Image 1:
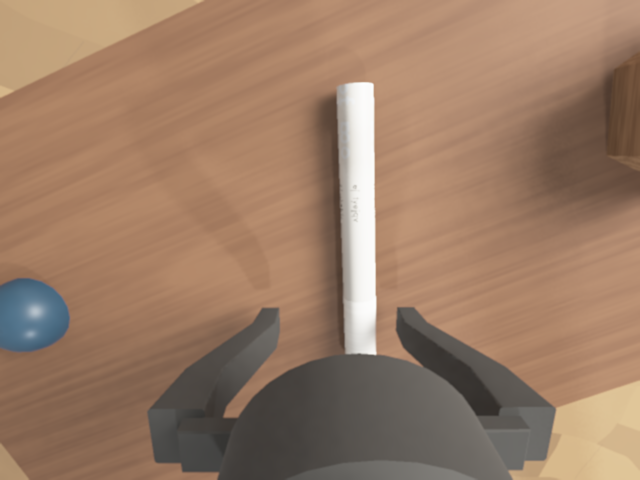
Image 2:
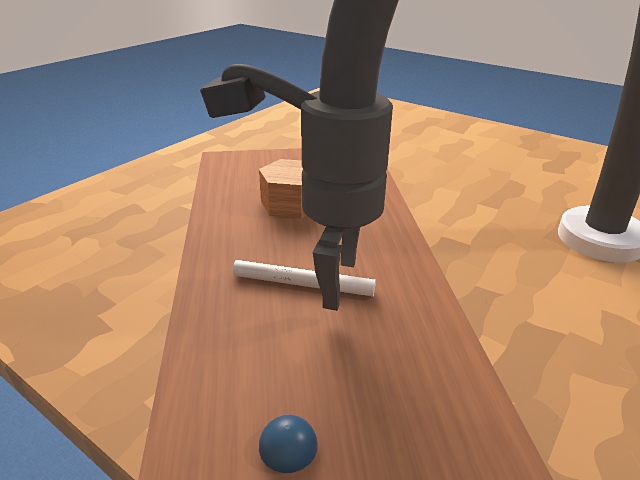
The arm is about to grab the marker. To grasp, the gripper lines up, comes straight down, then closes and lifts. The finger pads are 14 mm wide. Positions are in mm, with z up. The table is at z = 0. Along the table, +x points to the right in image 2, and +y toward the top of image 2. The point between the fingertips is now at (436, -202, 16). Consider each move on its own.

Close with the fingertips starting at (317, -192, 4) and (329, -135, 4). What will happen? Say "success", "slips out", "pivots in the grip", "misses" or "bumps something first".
misses

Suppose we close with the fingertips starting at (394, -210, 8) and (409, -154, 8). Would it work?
Yes.

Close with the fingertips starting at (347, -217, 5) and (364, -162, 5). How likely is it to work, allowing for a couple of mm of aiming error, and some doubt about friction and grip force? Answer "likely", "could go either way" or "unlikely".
likely

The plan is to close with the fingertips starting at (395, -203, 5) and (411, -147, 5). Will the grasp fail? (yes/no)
no

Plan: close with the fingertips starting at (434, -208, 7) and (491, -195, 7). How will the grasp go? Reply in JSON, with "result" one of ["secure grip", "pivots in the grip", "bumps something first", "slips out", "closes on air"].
{"result": "slips out"}

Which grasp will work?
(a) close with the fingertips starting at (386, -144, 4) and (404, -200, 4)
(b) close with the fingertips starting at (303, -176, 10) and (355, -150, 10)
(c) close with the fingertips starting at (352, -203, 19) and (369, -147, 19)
(a)

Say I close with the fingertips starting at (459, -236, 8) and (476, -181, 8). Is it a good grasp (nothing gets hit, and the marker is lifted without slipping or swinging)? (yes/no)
yes

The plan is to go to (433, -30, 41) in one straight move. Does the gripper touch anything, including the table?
No.

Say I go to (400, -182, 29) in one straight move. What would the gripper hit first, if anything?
Nothing
